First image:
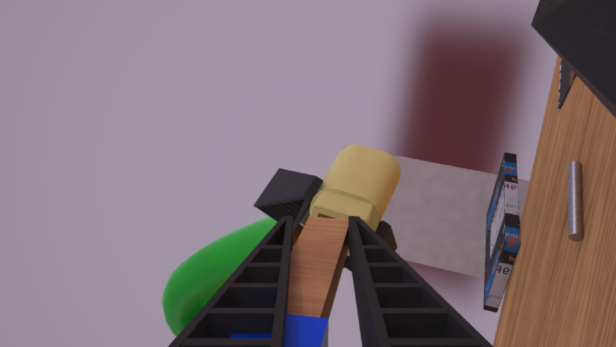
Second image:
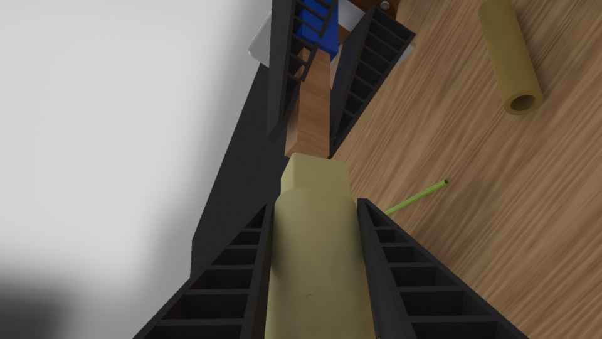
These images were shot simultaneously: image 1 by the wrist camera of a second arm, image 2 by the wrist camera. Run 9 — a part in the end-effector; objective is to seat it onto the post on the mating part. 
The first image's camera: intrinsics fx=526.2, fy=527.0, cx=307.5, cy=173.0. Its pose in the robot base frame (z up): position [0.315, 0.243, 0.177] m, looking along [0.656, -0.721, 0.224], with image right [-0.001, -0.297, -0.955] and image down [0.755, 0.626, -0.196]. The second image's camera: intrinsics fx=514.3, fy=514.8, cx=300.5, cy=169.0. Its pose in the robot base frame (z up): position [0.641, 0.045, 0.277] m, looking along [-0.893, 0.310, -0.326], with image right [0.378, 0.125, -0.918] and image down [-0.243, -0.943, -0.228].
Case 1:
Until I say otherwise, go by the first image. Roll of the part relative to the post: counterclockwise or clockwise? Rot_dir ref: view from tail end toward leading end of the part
counterclockwise
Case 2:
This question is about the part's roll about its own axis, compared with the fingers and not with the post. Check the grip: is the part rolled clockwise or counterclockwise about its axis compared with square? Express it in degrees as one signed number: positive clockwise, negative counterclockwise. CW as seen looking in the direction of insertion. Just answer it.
+18
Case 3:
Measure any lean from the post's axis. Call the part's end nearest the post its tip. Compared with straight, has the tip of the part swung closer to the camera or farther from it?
farther
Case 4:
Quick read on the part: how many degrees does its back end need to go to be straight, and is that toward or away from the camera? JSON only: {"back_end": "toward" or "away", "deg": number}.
{"back_end": "away", "deg": 2}
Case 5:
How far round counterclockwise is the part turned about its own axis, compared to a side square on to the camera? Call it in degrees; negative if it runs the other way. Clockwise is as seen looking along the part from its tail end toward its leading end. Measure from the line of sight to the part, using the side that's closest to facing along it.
-12
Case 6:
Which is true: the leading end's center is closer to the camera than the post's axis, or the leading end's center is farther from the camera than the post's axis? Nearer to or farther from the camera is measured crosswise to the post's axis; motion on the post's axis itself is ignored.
farther
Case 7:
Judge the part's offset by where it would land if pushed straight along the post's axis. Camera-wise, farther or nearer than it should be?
Farther
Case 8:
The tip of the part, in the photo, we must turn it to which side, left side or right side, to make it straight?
right
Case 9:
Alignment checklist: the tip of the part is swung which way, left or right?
left
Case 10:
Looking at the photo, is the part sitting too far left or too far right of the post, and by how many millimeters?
Too far right, 2.2 mm
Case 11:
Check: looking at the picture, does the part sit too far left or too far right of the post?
Too far right
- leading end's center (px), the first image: [335, 231]
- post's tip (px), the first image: [329, 230]
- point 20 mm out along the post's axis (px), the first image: [337, 210]
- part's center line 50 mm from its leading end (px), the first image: [357, 189]
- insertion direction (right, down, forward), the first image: [-0.19, 0.30, -0.93]
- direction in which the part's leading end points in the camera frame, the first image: [-0.26, 0.30, -0.92]
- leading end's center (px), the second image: [314, 171]
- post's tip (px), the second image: [307, 155]
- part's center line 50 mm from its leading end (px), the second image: [318, 292]
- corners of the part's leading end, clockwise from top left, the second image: [293, 151], [349, 163], [333, 188], [280, 178]
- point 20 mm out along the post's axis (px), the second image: [305, 194]
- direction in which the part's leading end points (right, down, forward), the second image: [-0.01, -0.78, 0.63]
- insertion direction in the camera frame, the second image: [0.05, -0.75, 0.66]
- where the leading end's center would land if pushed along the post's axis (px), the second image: [315, 147]
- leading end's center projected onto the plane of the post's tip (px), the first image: [330, 245]
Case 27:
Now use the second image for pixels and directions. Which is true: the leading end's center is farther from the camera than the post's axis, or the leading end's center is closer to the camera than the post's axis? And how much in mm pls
closer, 4.8 mm
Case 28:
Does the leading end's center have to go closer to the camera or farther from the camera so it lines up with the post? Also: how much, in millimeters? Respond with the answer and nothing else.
farther, 4.8 mm
